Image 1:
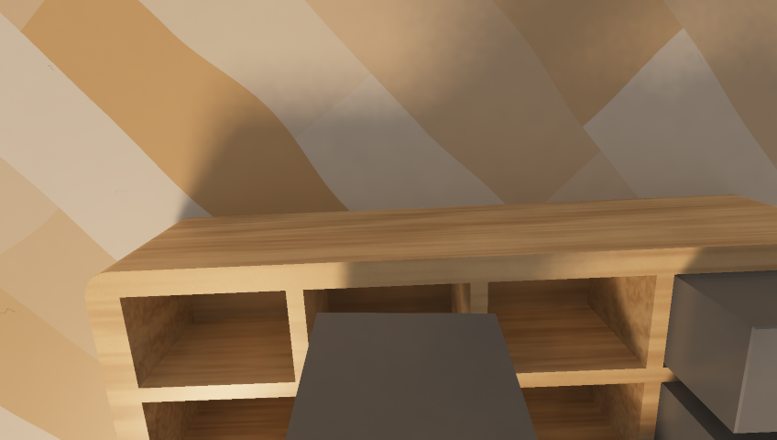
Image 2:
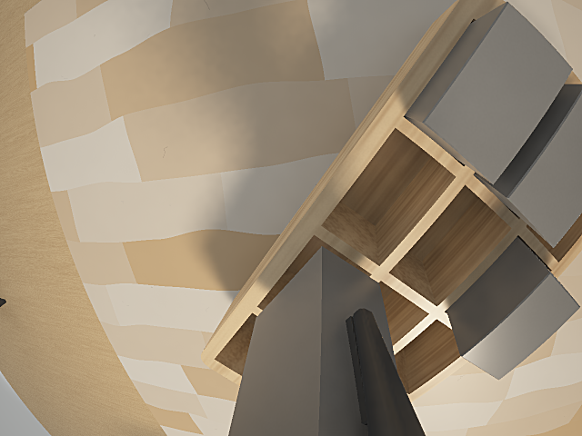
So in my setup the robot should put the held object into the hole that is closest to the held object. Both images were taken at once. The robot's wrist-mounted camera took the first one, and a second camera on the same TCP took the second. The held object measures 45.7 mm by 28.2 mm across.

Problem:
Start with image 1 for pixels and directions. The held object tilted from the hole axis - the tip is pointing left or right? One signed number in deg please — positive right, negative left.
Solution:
1
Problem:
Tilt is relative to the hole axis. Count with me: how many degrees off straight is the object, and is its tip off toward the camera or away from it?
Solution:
8 degrees, toward the camera.
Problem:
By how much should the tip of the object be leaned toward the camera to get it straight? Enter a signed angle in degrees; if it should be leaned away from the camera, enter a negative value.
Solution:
-8°
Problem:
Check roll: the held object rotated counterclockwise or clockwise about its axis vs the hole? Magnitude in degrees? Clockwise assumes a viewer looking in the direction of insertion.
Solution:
clockwise, 3 deg
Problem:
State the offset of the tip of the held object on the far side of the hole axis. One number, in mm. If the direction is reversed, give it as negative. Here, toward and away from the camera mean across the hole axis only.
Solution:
1
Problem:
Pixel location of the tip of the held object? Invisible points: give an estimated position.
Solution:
(405, 355)
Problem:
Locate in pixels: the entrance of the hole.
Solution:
(388, 333)
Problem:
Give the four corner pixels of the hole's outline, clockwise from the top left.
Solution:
(302, 289), (470, 282), (470, 375), (312, 381)
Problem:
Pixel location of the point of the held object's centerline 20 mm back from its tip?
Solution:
(407, 413)
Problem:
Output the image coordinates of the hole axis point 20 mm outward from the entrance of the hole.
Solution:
(389, 373)
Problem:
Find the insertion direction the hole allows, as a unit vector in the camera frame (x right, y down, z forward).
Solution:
[0.00, -0.27, 0.96]
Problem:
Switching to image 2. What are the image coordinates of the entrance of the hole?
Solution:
(311, 292)
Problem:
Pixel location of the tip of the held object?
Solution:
(314, 301)
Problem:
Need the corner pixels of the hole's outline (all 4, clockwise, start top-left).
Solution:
(313, 234), (371, 274), (308, 338), (256, 306)
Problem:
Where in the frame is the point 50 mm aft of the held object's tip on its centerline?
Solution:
(309, 410)
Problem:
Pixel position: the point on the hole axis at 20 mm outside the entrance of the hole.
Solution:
(303, 320)
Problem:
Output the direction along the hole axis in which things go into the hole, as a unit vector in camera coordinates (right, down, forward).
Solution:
[0.20, -0.36, 0.91]
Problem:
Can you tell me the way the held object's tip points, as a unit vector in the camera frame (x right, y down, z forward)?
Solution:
[0.08, -0.45, 0.89]
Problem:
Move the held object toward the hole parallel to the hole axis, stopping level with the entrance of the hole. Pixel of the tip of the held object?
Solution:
(318, 286)
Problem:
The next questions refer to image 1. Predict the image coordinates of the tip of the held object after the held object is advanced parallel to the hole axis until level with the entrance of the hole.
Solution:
(404, 335)
